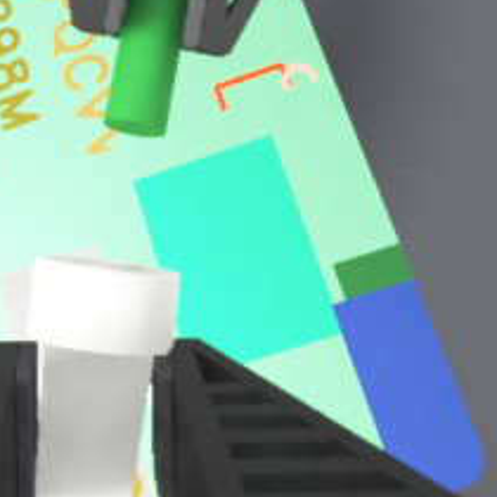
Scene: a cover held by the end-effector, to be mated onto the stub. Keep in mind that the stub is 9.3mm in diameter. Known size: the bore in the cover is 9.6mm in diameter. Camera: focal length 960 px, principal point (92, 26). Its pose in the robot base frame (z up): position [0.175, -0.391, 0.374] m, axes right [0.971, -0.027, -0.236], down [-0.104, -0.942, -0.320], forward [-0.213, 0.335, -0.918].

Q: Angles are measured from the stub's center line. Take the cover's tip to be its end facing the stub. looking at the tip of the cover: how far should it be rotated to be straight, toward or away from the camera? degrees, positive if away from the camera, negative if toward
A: +9°
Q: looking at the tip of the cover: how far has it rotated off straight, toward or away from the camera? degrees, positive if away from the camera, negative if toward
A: -9°
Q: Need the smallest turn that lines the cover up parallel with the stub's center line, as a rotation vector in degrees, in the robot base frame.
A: [-10, 2, -2]
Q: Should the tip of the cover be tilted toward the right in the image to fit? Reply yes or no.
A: yes
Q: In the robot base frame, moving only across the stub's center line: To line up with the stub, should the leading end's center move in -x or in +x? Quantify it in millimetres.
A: -x, 0.3 mm
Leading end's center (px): (108, 264)
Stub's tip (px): (134, 128)
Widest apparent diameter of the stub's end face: 63 px
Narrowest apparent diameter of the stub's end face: 15 px
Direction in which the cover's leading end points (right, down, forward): [0.12, -0.98, 0.17]
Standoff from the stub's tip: 20.0 mm
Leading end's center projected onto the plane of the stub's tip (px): (133, 125)
